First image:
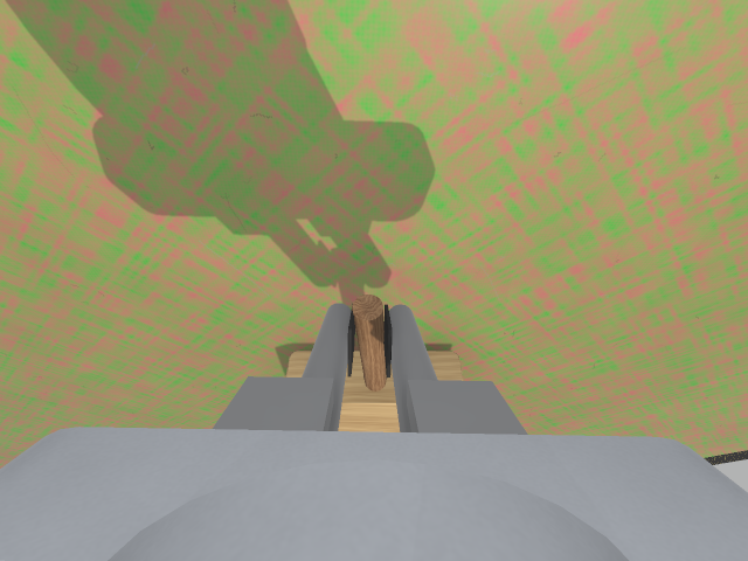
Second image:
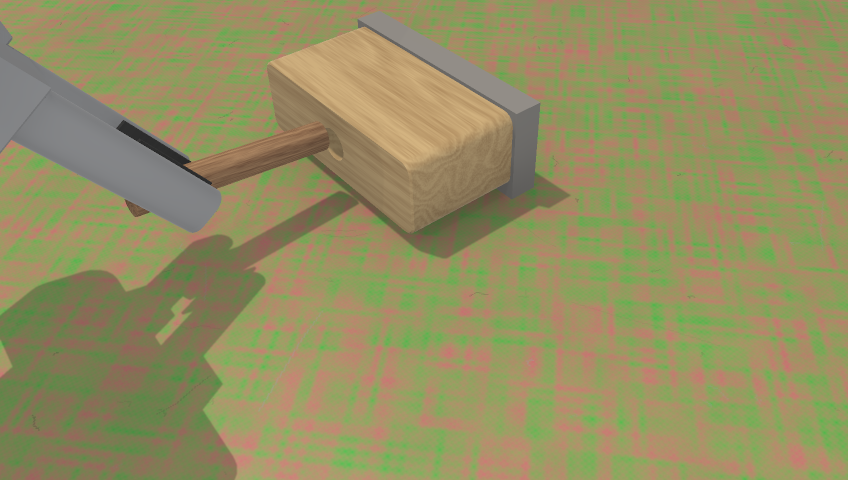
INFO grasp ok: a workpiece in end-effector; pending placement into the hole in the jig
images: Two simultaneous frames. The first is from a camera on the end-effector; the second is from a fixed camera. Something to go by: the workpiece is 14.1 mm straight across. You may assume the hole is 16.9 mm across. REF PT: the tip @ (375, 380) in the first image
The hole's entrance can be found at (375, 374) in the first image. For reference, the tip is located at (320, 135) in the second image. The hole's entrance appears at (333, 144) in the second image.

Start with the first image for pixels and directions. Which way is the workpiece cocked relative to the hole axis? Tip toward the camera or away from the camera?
Away
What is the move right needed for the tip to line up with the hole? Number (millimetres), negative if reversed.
0
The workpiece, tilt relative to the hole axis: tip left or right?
Right
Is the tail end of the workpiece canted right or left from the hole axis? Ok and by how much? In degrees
Left, 2 degrees
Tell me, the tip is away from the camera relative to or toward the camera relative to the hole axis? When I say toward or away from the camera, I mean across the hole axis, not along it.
Toward
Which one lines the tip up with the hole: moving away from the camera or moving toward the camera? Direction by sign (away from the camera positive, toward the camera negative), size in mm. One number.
8
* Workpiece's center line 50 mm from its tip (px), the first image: (372, 347)
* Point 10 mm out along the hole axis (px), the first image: (375, 367)
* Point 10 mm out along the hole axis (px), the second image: (315, 152)
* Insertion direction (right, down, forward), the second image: [0.78, -0.42, 0.46]
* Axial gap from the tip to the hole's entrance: 6 mm
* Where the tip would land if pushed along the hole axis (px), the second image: (331, 130)
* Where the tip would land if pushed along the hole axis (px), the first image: (375, 385)
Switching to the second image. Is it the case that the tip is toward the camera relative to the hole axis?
Yes
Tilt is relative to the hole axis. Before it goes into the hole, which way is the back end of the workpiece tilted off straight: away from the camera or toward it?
The back end is tilted 6° toward the camera.
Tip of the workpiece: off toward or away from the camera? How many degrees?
Away, 6°
